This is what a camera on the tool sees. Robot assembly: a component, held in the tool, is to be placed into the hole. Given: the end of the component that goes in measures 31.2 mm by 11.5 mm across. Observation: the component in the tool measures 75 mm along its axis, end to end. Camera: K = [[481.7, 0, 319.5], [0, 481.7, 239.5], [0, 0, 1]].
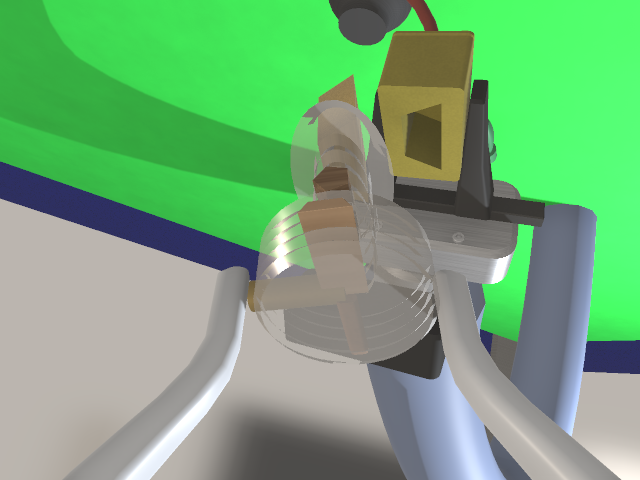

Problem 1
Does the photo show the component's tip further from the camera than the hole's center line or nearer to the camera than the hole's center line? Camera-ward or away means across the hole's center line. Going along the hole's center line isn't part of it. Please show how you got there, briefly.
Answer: Leading end at (341, 118), hole at (421, 138)
Gap along the axis ≈ 5.3 mm
Pushed straight in, it lands at (345, 106)
Its miss has a component of 12.7 px nearer to the camera
Scale that way ≈ 2.01 px/mm
Offset = 12.7 / 2.01 = 6.3 mm
Answer: Nearer

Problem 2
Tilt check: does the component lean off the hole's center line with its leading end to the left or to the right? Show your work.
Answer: Leading end at (341, 118)
50 mm back along its center line: (344, 233)
If it were straight, that would be at (298, 255)
The difference has a component of 41.3 px to the right
At about 3.75 px/mm, that's 41.3 / 3.75 = 11.0 mm
Its tail end leans asin(11.0 / 50) = 13° that way, so its leading end points to the left
Answer: Left

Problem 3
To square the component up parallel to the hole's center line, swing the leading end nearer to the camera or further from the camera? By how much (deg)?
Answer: 17 deg nearer

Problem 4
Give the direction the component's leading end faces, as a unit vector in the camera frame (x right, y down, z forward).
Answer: [0.02, -0.75, 0.66]
